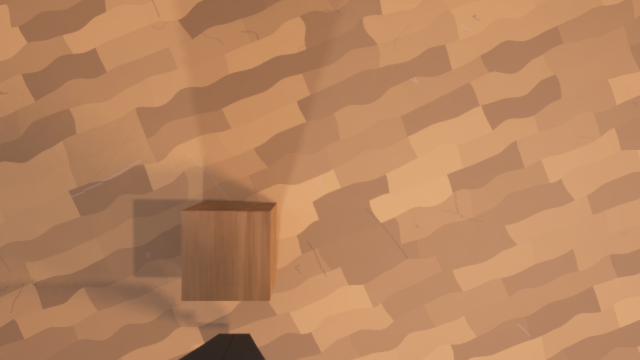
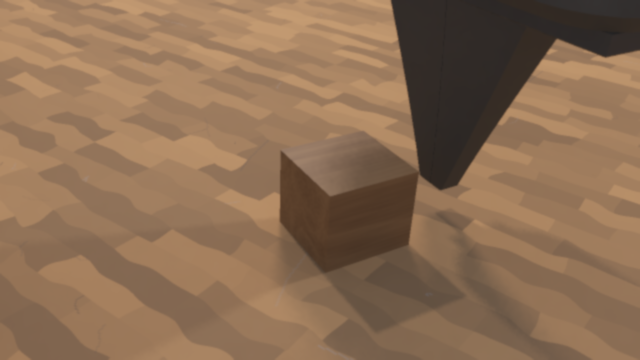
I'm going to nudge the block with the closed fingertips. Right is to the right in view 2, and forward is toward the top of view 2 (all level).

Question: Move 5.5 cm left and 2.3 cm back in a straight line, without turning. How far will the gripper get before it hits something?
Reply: About 1.9 cm
